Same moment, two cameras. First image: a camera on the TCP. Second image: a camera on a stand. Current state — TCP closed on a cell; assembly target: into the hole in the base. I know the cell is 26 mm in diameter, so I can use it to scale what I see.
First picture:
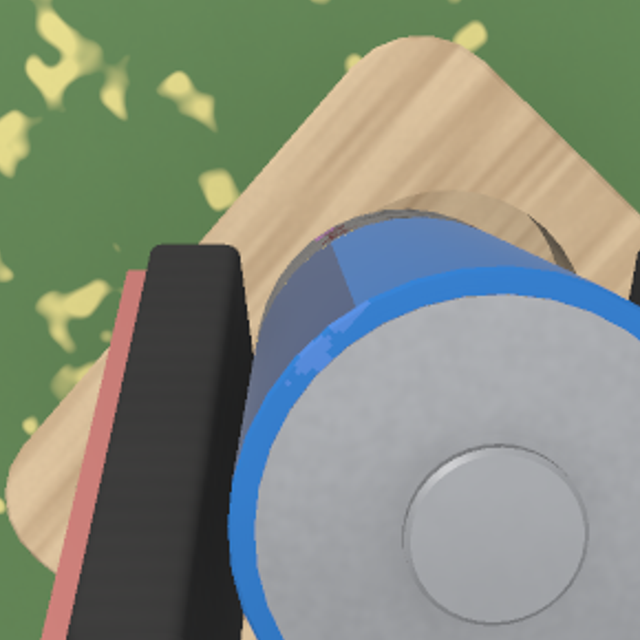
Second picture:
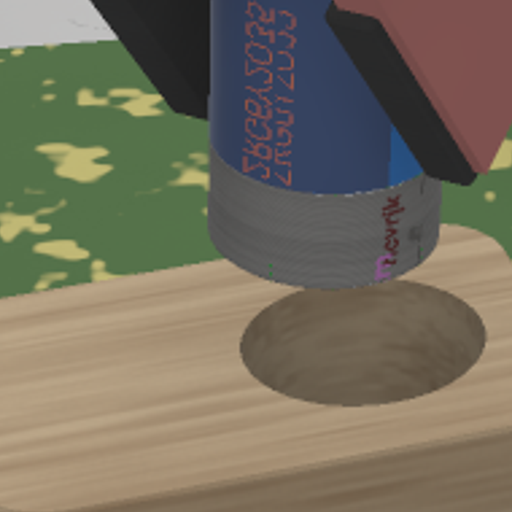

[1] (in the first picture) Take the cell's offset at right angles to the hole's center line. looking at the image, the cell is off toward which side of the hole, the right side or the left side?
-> the left side
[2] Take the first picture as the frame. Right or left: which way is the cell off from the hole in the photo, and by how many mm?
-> Left, 5 mm
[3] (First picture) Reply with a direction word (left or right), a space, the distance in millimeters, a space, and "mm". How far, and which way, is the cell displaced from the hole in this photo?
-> left 5 mm
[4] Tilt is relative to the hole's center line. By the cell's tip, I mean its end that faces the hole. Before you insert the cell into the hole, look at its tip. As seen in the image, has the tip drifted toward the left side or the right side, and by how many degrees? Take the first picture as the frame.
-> The left side, 5 degrees
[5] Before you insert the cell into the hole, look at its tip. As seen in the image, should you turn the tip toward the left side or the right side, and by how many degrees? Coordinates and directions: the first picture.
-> The right side, 5 degrees
